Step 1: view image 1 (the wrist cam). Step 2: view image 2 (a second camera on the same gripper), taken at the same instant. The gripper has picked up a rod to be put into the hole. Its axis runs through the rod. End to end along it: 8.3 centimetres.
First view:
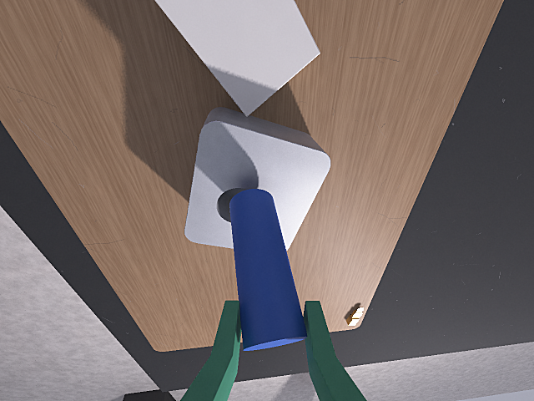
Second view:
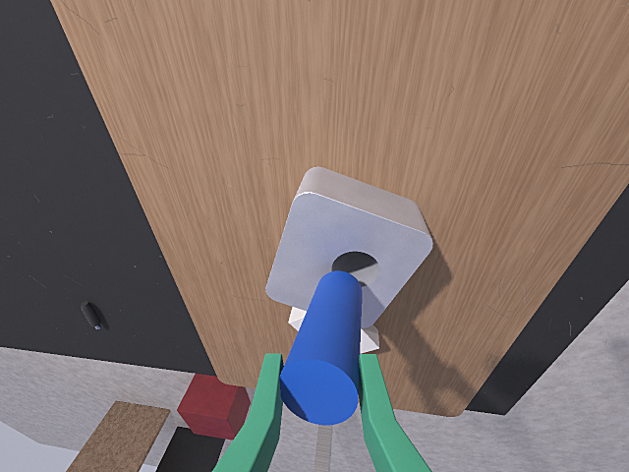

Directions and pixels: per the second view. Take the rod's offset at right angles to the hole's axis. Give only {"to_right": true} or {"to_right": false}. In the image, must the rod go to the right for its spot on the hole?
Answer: {"to_right": true}
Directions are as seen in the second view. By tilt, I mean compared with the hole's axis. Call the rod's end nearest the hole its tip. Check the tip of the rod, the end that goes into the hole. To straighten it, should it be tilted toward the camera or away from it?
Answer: Toward the camera
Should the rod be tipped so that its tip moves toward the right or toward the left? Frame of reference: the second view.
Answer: Its tip should move toward the left.
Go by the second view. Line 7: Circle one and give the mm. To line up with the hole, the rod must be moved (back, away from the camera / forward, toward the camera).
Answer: Forward, toward the camera, 9 mm
